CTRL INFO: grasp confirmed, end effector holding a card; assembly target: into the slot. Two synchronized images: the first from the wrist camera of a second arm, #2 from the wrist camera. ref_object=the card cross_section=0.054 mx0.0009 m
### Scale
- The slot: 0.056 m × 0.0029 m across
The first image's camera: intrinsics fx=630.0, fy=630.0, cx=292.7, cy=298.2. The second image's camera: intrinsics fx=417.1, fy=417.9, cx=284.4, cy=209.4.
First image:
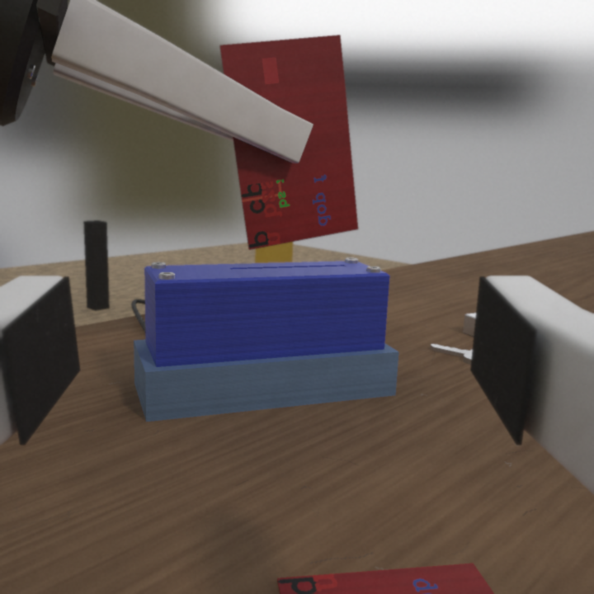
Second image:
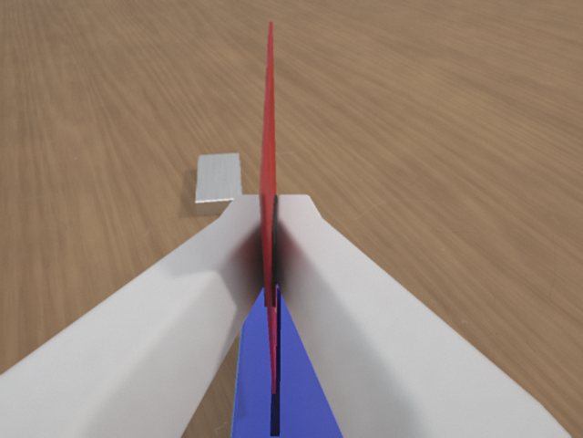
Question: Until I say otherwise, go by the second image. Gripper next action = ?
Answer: Swing the card's top 9° to the far side, pivoting on its tip. Shift the card 7 mm to the near side. Then push it straight in.

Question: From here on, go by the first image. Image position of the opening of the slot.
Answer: [289, 266]

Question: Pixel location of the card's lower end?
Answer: [305, 239]

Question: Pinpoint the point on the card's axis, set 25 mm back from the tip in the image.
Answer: [298, 184]

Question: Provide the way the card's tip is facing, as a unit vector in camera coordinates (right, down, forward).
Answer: [0.12, 0.95, 0.28]

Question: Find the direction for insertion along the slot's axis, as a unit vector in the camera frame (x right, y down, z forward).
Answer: [-0.04, 0.97, 0.23]

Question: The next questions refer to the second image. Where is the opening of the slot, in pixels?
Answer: [276, 350]

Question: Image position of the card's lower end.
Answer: [275, 310]

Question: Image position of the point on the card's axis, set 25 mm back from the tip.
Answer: [273, 270]

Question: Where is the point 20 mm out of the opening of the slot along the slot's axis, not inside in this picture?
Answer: [275, 315]

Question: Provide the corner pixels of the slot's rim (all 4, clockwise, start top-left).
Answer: [273, 287], [281, 287], [279, 436], [269, 436]

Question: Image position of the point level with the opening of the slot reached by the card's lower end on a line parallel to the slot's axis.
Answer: [275, 332]

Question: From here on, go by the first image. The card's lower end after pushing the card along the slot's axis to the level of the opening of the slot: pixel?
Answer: [303, 266]

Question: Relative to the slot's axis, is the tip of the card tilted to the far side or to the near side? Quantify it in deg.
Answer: 3° to the far side

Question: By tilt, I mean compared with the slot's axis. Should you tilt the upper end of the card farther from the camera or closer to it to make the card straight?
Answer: farther
